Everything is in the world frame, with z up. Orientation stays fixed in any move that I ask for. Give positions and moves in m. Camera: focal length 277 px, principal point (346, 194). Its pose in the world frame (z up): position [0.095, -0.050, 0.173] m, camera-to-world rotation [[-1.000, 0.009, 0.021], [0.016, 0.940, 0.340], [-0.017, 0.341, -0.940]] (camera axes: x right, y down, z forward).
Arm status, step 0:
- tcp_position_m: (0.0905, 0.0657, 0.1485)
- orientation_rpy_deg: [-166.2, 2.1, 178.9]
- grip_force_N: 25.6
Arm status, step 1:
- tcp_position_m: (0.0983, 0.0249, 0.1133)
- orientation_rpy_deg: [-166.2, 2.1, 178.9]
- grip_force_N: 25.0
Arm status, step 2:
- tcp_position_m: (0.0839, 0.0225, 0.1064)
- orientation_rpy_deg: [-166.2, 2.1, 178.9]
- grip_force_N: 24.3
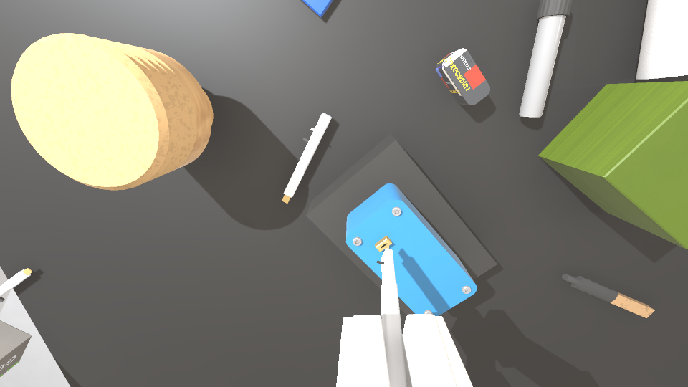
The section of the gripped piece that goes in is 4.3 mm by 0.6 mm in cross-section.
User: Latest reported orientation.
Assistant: [-166.2, 2.1, 178.9]
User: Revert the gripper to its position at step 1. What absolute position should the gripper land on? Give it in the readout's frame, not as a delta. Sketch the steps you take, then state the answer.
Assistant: Now at (0.0839, 0.0225, 0.1064)
Move by (0.0144, 0.0024, 0.0069)
x: 0.0839 + 0.0144 = 0.0983
y: 0.0225 + 0.0024 = 0.0249
z: 0.1064 + 0.0069 = 0.1133
Answer: (0.0983, 0.0249, 0.1133)
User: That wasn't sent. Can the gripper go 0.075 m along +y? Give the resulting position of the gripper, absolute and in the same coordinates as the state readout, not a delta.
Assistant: (0.0839, 0.0975, 0.1064)
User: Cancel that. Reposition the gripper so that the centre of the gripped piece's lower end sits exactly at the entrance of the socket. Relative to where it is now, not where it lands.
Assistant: (0.0003, 0.0046, -0.0081)
